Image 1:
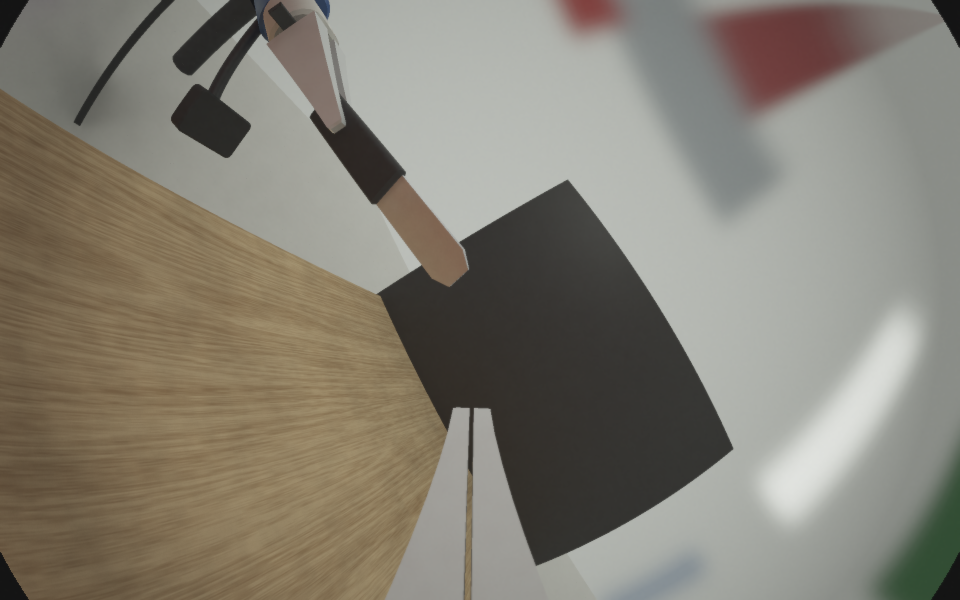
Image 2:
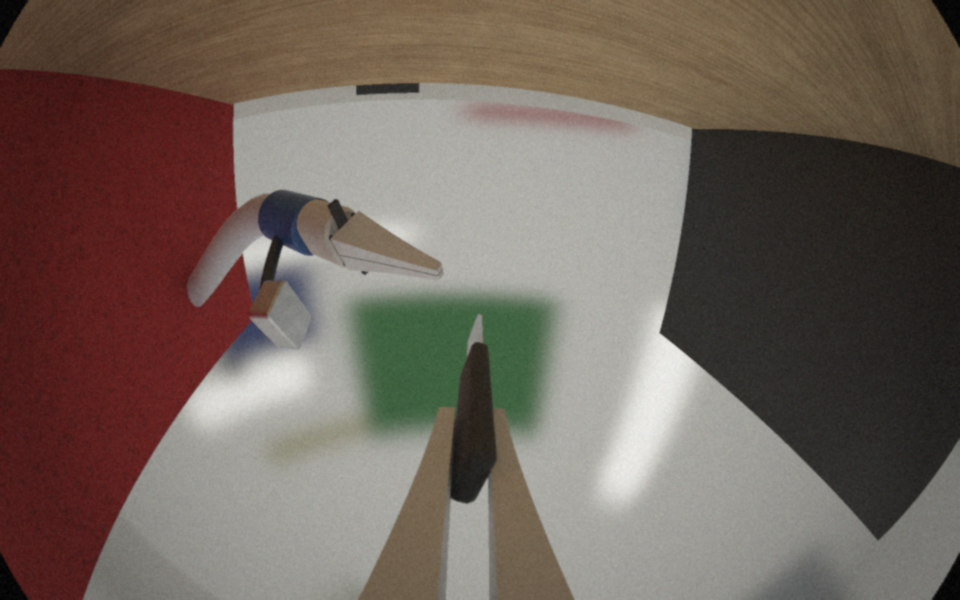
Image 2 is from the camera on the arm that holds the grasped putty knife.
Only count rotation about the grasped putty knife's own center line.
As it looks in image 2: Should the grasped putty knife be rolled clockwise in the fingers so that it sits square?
No
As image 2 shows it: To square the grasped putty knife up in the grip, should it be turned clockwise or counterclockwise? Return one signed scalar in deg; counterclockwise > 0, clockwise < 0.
18
